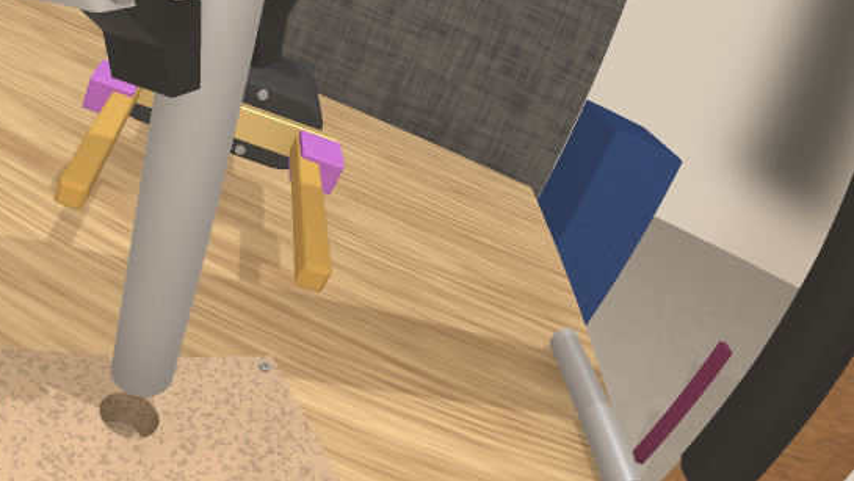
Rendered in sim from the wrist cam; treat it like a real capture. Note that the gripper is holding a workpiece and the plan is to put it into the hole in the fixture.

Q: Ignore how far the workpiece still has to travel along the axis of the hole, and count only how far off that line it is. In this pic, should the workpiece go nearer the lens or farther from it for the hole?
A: Nearer
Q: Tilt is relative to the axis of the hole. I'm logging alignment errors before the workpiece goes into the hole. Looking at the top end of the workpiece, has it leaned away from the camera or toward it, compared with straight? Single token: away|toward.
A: toward
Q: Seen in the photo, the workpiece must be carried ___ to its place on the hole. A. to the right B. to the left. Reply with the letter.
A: A
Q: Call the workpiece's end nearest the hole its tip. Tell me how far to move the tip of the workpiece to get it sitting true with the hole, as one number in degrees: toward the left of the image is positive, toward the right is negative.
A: 7°
